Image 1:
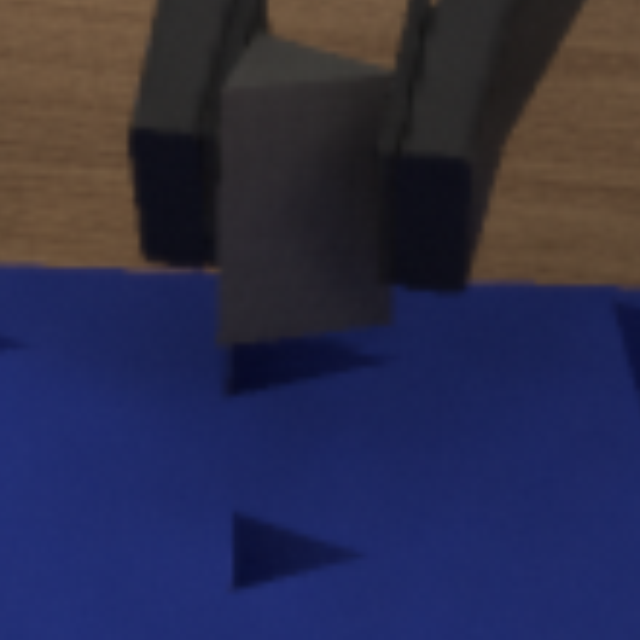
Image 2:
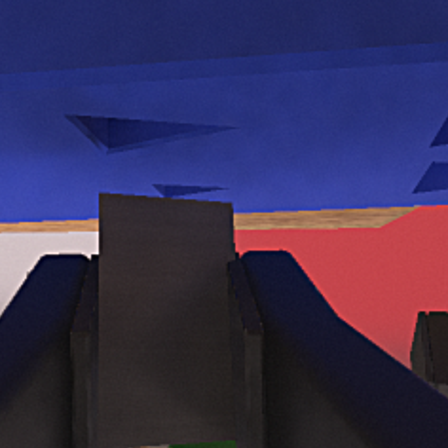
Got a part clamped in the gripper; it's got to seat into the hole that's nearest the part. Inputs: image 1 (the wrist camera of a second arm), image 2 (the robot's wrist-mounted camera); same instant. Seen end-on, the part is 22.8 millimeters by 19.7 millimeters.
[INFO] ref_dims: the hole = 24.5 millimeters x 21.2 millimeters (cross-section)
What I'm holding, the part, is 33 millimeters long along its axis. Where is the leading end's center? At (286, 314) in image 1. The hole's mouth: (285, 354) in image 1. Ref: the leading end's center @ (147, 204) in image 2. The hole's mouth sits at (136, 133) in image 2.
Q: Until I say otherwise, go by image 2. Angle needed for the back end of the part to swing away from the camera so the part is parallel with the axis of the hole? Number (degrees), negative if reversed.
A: 0
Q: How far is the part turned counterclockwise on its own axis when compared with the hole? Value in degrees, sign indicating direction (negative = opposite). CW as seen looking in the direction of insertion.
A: -9
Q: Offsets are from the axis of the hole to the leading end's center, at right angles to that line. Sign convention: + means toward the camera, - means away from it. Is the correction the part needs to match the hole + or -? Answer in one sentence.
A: The correction is +.
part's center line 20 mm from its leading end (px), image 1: (291, 163)
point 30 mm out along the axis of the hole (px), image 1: (292, 135)
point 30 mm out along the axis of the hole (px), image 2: (139, 349)
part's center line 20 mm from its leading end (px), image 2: (149, 344)
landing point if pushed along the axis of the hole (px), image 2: (146, 144)
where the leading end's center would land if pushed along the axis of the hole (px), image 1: (284, 380)
